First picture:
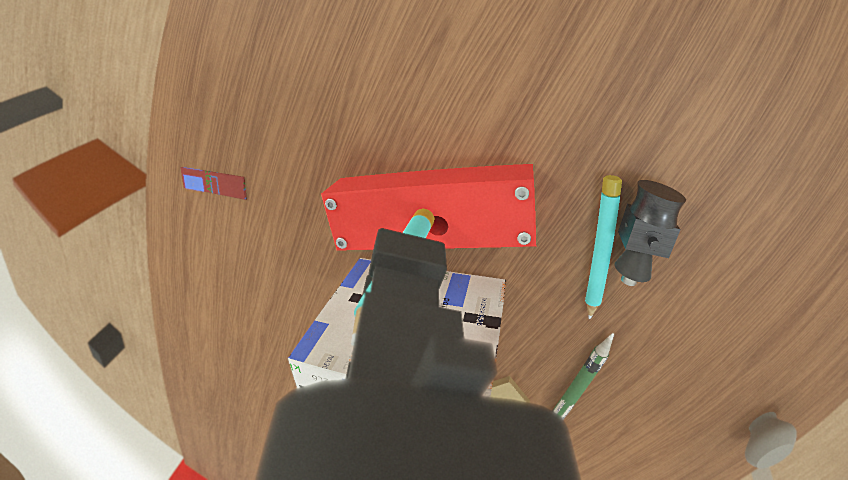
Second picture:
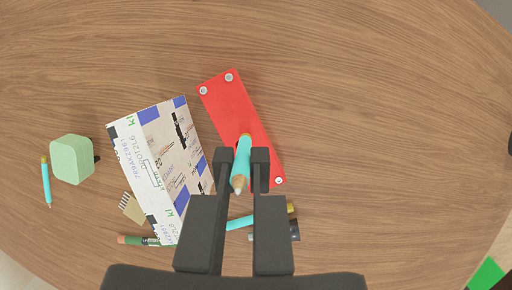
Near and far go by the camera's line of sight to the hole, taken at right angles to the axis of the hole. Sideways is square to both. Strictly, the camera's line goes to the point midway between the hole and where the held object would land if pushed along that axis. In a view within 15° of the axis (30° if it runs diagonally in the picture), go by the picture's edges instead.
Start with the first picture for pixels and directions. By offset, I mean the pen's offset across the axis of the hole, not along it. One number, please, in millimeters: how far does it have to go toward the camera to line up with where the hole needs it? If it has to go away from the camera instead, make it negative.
-2.3 mm

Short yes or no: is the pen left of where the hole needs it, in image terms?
Yes
